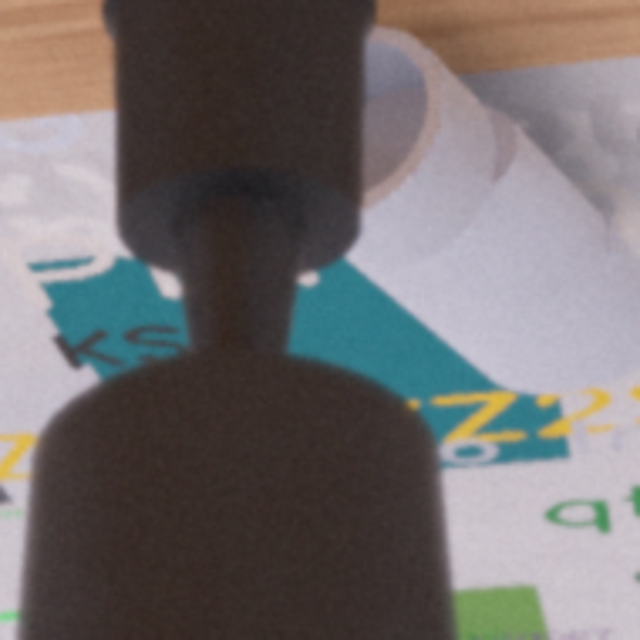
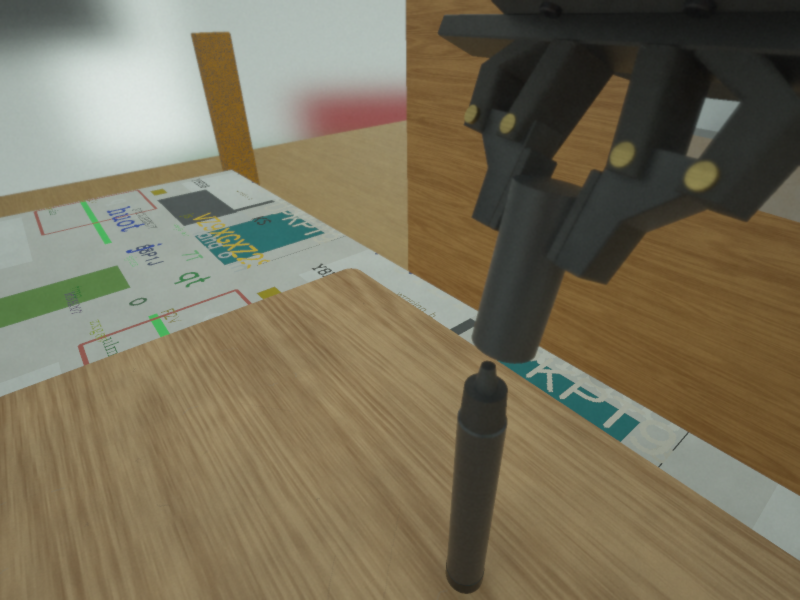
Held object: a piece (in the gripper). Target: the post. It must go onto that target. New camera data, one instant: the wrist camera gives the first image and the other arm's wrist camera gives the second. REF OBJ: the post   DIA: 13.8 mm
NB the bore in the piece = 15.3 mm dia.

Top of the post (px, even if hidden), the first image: [238, 385]
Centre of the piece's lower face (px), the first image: [236, 466]
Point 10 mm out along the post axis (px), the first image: [238, 604]
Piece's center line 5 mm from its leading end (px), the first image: [236, 575]
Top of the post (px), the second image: [488, 365]
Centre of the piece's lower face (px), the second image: [503, 344]
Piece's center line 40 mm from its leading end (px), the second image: [546, 202]
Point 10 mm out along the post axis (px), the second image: [491, 336]
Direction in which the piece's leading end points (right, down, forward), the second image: [-0.14, 0.87, 0.47]
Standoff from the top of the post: 5.6 mm
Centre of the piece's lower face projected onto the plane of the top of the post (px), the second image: [501, 360]
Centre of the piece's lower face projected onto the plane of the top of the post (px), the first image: [236, 344]
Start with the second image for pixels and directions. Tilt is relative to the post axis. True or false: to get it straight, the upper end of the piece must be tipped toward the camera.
True
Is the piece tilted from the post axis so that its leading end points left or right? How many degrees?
Left, 8°
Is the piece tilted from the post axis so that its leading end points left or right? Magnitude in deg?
Left, 8°
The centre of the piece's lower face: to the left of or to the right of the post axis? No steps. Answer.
Right
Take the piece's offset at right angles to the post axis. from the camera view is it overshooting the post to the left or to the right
to the right
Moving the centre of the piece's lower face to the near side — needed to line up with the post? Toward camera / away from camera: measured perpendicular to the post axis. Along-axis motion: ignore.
Yes
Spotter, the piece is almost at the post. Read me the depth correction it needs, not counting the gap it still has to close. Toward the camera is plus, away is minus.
+3.1 mm
